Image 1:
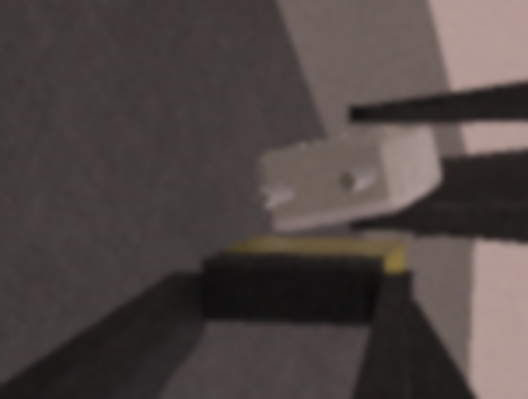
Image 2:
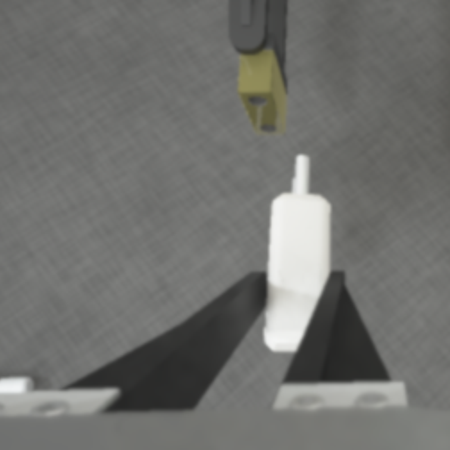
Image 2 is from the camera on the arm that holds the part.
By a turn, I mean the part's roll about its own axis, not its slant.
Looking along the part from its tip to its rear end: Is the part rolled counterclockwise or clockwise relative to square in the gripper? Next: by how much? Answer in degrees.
Counterclockwise, 12°
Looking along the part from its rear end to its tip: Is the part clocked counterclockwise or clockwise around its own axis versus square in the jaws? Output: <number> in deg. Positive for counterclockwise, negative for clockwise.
-12
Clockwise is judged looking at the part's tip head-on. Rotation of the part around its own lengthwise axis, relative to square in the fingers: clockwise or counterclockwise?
Counterclockwise
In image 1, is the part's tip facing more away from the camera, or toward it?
Toward
